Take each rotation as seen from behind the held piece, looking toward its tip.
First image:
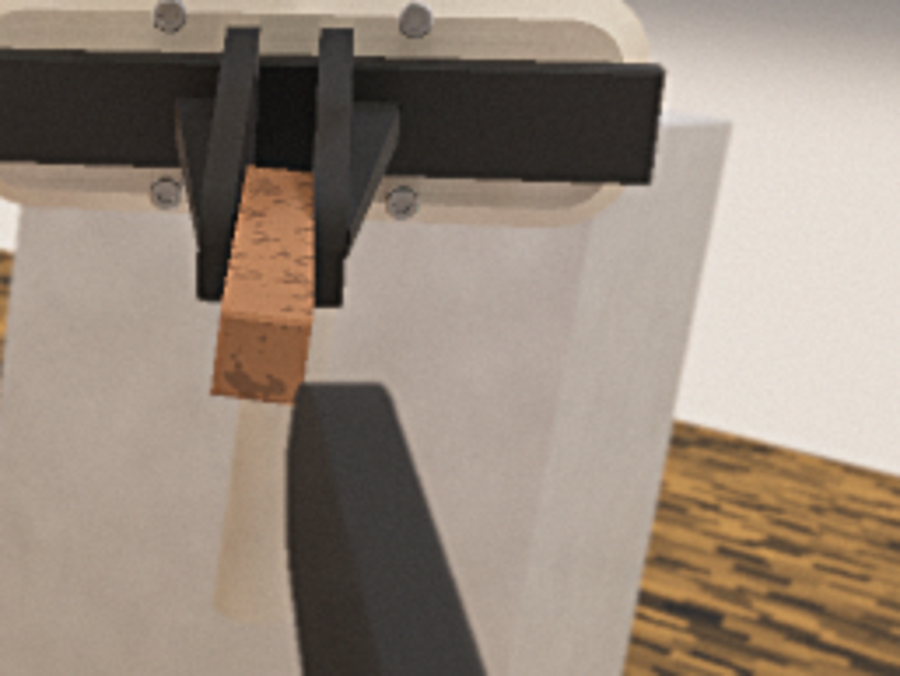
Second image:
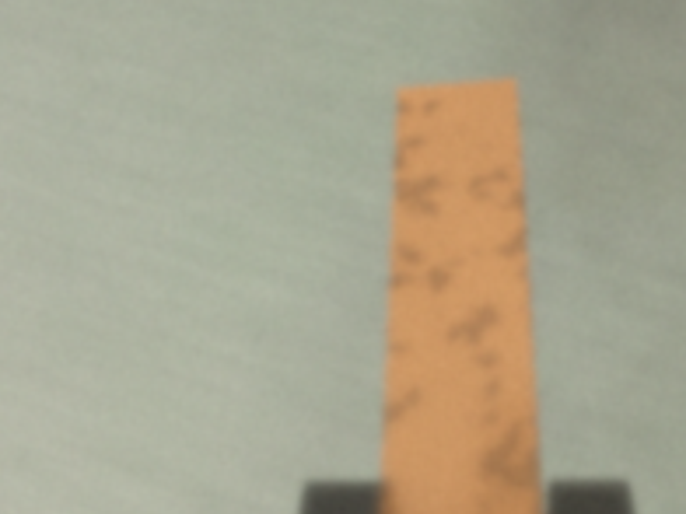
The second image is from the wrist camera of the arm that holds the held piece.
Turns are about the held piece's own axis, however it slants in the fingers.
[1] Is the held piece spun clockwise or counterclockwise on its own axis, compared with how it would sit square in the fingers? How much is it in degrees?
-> 5° counterclockwise
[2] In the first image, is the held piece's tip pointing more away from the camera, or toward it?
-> toward
